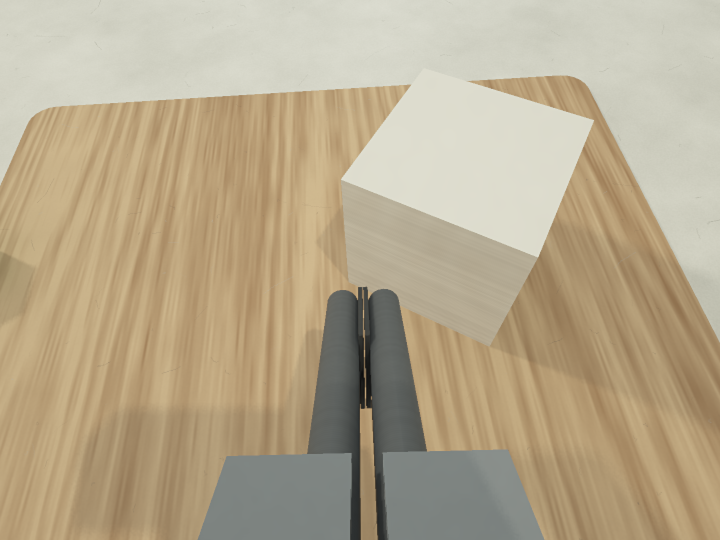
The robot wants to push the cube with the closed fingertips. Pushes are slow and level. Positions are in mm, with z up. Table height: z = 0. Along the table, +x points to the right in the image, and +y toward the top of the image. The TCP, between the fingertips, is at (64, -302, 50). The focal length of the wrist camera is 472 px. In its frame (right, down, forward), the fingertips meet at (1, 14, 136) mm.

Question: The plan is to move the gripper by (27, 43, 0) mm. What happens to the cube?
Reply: It slides along with almost no turn.

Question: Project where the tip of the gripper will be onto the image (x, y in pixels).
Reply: (443, 202)

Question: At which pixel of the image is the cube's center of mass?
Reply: (457, 210)

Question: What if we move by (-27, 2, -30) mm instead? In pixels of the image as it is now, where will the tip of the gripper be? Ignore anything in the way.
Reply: (285, 352)

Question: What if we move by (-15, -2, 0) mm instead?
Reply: (310, 327)

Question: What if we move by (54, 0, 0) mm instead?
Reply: (553, 318)

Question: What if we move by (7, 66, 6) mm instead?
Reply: (381, 143)

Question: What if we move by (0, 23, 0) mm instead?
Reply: (363, 253)

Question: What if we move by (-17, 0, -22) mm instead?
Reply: (311, 349)
